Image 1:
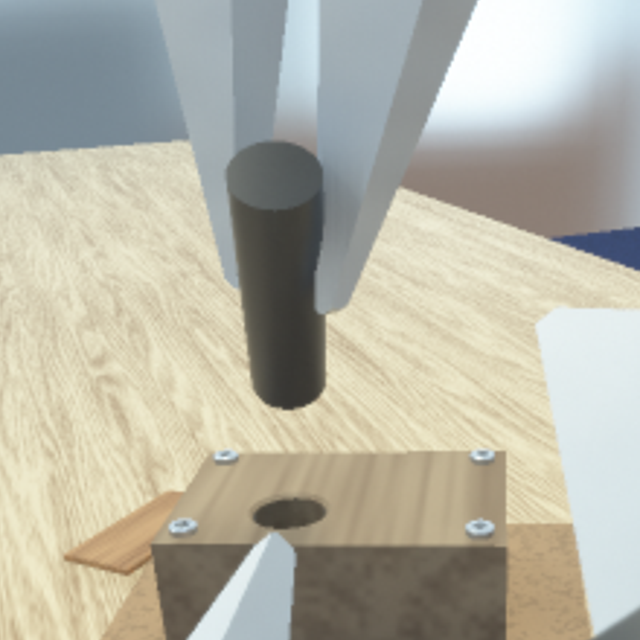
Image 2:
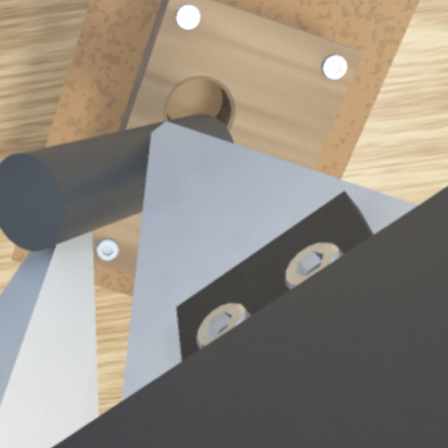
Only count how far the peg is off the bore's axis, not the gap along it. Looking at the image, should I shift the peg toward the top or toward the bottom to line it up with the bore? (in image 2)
Shift it toward the top of the image.
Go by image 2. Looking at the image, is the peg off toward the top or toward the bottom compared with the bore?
It's off toward the bottom of the image.
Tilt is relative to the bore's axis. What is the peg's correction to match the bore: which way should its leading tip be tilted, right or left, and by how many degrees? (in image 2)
Left, 35 degrees
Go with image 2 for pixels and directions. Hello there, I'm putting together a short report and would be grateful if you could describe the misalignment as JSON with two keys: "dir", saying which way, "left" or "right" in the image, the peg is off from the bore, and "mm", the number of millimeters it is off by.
{"dir": "left", "mm": 2}
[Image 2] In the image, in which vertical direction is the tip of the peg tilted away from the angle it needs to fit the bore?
Down
